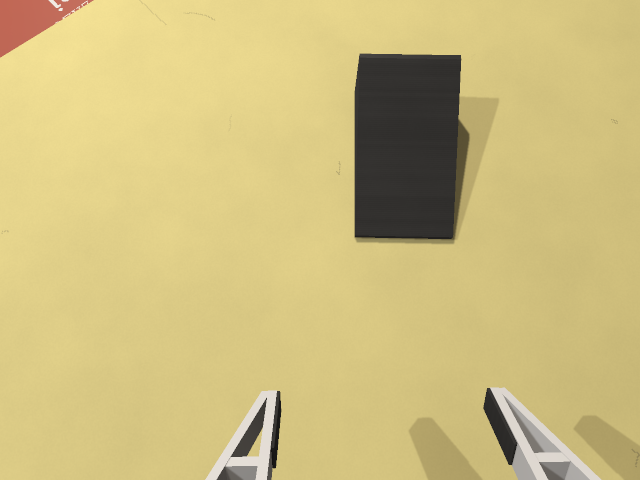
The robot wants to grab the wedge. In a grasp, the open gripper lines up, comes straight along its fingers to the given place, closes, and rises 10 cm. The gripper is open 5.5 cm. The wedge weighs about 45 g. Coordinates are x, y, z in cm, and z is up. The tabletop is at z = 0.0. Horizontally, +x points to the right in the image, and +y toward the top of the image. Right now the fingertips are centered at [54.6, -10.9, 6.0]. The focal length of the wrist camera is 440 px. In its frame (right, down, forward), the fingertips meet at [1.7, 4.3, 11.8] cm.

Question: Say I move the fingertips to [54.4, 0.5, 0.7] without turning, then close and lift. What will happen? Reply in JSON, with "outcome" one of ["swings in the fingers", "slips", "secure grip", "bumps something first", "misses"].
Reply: {"outcome": "bumps something first"}

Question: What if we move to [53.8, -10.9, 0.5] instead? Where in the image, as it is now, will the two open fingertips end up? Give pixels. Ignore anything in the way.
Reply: [274, 388] and [414, 386]

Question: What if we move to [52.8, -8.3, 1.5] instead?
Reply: [245, 318] and [389, 316]

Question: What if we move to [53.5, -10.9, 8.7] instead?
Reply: [220, 412] and [482, 408]

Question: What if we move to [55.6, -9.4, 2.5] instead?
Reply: [320, 346] and [474, 344]
